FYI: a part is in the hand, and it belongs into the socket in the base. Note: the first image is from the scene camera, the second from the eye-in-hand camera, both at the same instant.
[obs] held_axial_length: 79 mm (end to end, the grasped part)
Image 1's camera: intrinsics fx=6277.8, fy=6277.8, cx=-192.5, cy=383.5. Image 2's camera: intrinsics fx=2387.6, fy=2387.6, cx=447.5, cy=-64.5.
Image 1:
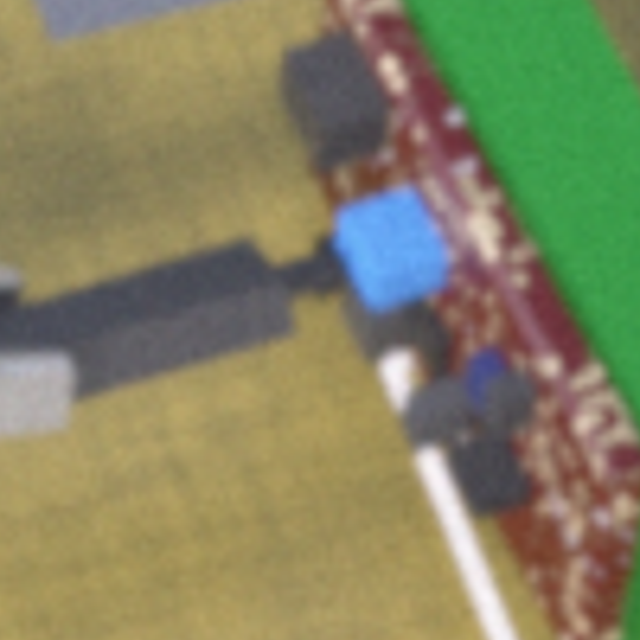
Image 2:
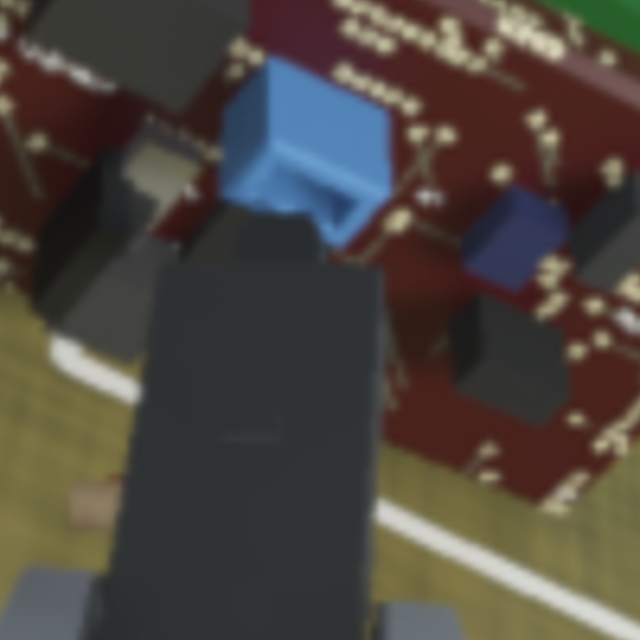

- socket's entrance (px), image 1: [355, 261]
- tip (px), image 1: [339, 265]
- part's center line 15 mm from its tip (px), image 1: [198, 307]
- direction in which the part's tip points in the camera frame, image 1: [0.95, -0.29, 0.11]
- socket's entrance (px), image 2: [306, 198]
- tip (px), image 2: [283, 218]
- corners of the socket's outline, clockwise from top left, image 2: [277, 165], [358, 202], [334, 230], [252, 193]
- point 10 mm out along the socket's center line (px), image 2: [308, 316]
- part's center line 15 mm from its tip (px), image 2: [262, 403]
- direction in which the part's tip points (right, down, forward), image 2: [0.03, -0.61, 0.79]
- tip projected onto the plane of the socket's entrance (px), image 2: [283, 204]
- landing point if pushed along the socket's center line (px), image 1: [350, 261]

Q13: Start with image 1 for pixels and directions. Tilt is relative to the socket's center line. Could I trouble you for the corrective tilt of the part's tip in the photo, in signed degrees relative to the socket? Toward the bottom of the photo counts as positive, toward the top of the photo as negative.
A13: -2.3°

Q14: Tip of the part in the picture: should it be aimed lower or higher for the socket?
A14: higher

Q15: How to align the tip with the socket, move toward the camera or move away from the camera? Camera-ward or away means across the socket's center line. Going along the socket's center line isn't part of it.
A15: toward

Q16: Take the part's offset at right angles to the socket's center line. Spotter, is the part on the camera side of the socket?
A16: No

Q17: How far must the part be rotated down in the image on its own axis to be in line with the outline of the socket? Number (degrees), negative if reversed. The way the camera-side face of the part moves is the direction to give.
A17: 36.1

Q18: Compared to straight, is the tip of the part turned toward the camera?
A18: Yes
